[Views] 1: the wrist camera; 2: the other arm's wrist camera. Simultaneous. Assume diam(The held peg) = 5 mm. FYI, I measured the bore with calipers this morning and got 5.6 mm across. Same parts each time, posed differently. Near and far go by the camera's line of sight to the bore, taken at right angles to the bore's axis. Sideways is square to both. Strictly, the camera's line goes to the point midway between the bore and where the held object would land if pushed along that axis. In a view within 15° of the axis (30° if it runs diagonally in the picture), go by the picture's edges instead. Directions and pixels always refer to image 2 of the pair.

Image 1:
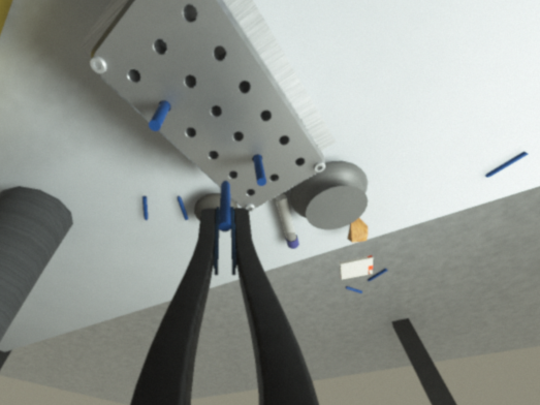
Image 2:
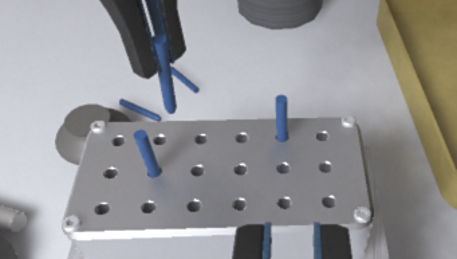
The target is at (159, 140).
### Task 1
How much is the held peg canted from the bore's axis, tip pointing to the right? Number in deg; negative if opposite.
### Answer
-4

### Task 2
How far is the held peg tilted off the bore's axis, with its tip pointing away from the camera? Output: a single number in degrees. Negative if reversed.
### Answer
6

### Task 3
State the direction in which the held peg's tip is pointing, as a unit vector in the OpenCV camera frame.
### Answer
[-0.13, 0.51, 0.85]

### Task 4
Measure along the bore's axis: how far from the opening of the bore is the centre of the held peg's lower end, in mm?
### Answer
18.5 mm

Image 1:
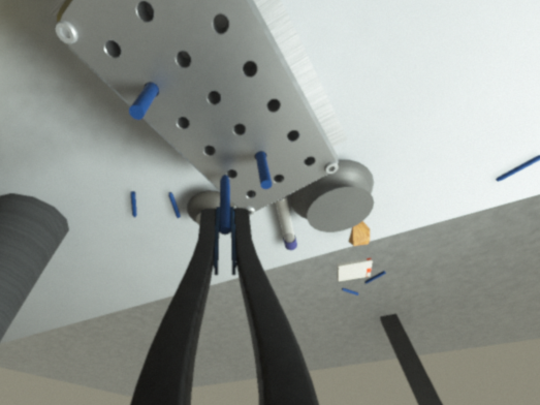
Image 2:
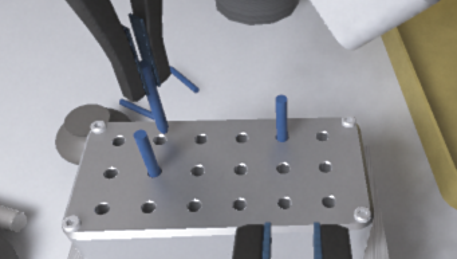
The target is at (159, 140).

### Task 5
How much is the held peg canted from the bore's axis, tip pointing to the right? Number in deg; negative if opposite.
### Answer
0

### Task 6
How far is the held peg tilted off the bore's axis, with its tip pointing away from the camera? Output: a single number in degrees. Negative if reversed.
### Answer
0

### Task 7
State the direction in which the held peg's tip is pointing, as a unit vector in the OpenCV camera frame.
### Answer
[-0.02, 0.57, 0.82]

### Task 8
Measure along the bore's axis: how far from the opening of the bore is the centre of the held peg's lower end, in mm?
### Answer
2.4 mm

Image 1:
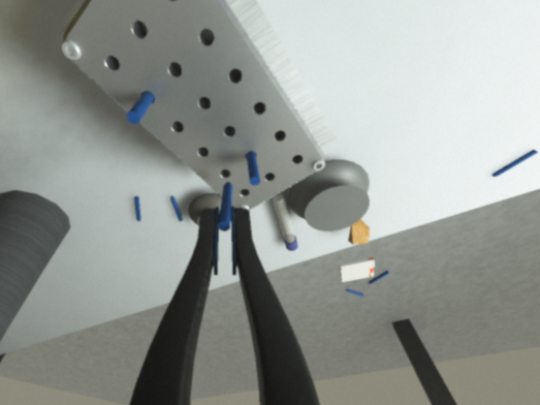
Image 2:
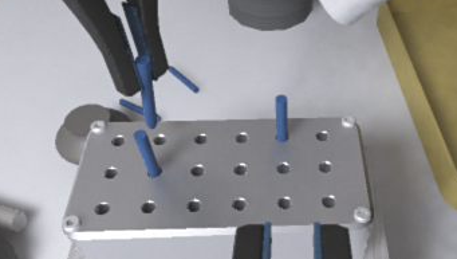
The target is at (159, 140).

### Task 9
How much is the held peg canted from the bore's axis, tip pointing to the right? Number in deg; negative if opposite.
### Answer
-7

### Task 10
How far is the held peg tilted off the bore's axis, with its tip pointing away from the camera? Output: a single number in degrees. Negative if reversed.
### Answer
6

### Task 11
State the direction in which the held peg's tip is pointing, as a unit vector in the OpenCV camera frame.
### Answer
[-0.18, 0.52, 0.83]

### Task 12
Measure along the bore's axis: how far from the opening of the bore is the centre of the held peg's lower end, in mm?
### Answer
9.9 mm

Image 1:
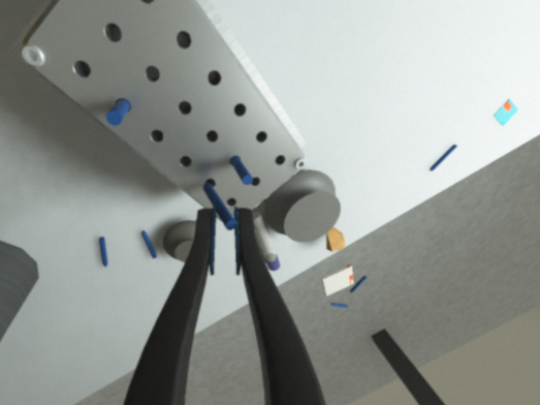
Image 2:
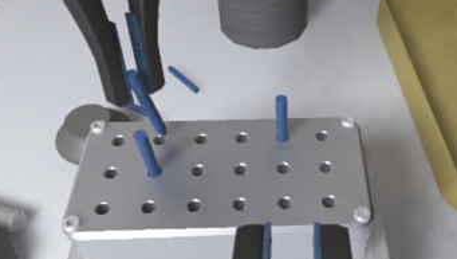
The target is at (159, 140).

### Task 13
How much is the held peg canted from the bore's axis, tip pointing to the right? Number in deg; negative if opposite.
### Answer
7

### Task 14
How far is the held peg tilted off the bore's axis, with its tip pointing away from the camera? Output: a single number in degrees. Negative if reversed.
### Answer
4

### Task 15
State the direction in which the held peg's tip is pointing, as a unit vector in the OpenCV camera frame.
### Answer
[0.07, 0.48, 0.87]

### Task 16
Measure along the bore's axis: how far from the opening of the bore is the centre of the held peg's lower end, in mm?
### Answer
2.2 mm

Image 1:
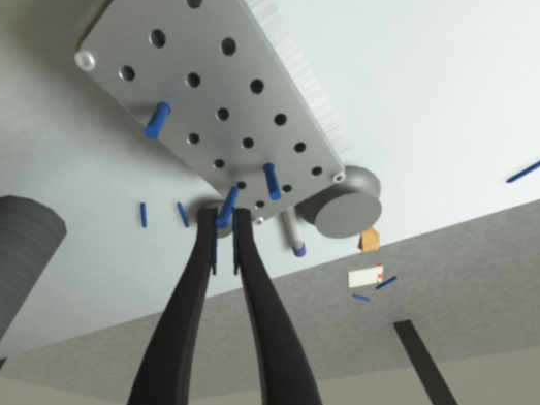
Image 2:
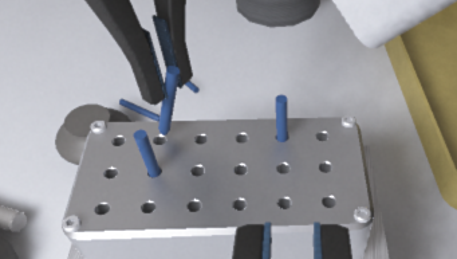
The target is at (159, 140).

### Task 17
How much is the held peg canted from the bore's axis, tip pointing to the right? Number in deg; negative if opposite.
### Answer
-17

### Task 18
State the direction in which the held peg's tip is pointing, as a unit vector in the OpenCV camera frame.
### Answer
[-0.33, 0.54, 0.77]

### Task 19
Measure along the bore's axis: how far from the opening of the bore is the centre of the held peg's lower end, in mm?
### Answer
2.0 mm

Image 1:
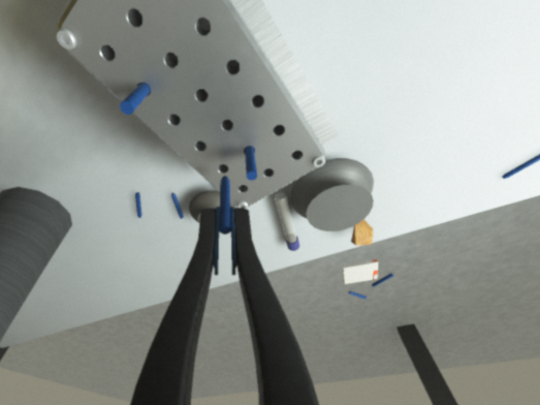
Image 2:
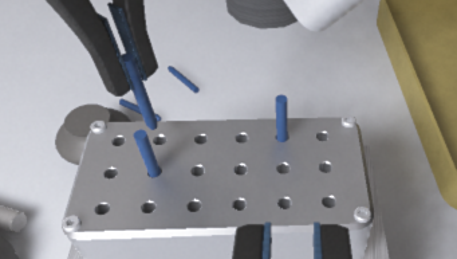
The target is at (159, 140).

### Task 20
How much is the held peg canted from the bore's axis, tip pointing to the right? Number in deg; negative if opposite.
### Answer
1

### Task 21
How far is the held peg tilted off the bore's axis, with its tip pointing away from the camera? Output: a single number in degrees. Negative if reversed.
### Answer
1

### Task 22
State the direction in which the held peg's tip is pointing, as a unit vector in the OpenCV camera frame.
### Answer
[0.00, 0.56, 0.83]

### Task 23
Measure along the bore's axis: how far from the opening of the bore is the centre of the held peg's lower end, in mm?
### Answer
9.4 mm
